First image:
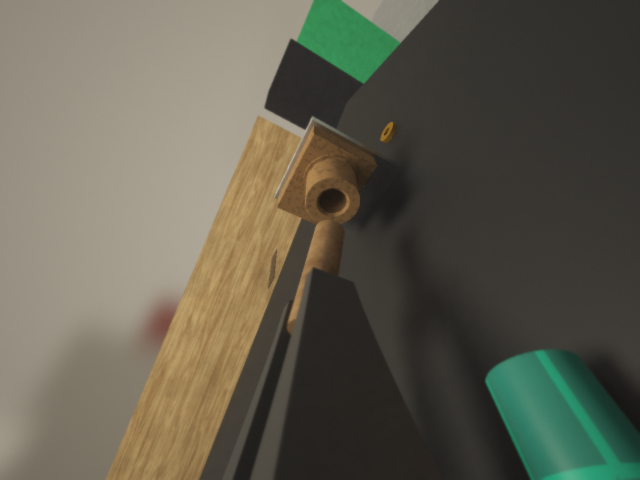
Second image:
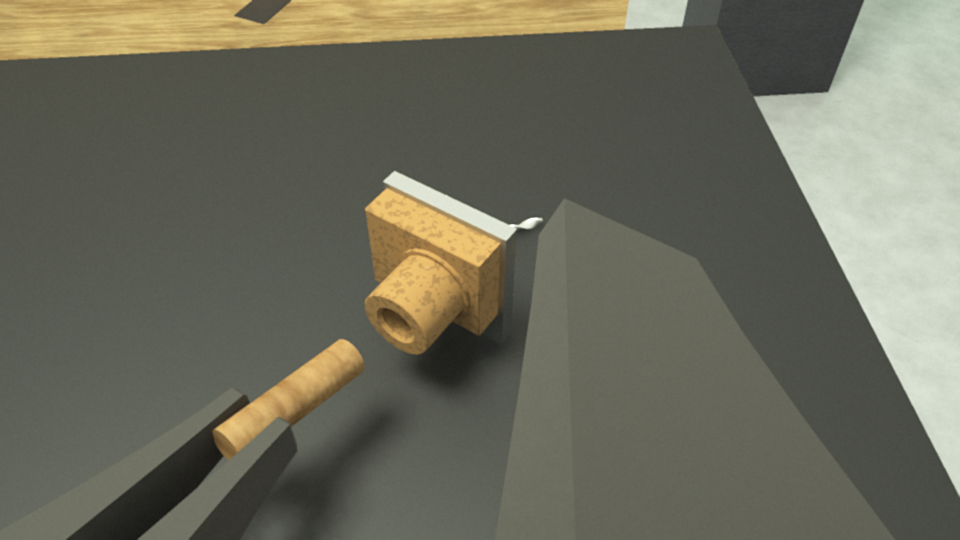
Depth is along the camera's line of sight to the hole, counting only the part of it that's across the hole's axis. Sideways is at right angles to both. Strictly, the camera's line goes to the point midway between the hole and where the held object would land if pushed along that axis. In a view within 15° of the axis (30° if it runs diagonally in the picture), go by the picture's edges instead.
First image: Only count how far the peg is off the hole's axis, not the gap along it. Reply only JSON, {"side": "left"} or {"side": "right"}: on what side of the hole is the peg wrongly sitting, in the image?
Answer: {"side": "left"}

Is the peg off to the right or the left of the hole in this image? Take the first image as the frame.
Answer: The left

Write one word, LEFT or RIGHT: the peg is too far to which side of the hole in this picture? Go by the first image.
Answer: LEFT

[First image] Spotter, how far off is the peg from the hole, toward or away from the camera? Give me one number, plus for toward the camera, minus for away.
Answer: -4.5 mm

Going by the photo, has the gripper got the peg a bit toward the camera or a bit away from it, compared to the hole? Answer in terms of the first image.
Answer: A bit away from the camera, 4.5 mm.

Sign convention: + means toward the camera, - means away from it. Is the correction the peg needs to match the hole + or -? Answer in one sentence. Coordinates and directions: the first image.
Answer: The correction is +.

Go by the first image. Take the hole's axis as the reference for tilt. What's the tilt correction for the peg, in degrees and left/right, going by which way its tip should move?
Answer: 10° left

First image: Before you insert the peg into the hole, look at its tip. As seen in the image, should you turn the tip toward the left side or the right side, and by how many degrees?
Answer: The left side, 10 degrees
